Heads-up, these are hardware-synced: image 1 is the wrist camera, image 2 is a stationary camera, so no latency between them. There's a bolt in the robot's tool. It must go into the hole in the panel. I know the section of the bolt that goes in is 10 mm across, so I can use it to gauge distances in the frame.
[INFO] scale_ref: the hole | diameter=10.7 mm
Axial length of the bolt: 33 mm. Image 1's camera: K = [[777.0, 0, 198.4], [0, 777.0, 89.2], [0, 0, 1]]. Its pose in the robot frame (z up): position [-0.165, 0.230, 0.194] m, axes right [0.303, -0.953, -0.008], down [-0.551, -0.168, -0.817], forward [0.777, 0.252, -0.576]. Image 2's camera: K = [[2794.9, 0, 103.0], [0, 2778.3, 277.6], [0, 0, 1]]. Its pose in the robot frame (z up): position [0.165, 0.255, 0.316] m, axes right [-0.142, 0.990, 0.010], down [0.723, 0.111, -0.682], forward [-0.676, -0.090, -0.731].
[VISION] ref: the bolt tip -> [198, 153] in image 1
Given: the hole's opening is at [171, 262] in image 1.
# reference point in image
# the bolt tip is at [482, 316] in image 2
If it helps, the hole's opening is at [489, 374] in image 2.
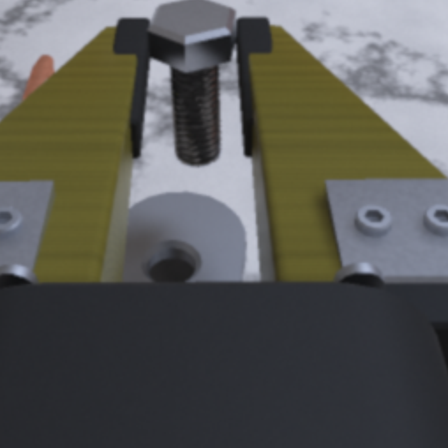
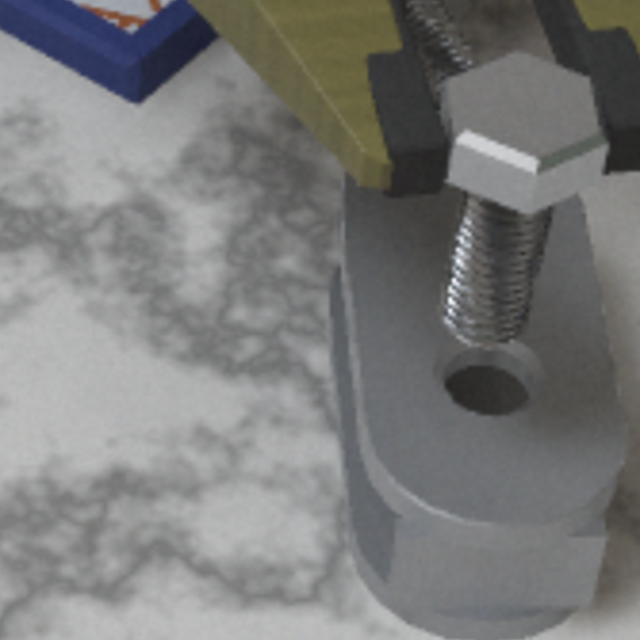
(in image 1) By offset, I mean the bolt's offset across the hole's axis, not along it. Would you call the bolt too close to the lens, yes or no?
No
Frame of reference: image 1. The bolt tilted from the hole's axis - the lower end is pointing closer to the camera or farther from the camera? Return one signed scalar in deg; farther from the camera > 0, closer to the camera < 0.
-1
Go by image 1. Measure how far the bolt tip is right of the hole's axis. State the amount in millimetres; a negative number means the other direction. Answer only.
6
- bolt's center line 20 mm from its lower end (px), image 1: [194, 73]
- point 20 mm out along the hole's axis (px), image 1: [168, 194]
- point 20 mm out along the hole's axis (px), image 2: [509, 258]
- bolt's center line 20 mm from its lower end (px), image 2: [509, 191]
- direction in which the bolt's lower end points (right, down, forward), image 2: [-0.04, 0.67, 0.74]
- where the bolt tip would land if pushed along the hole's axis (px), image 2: [461, 444]
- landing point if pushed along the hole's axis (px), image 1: [198, 228]
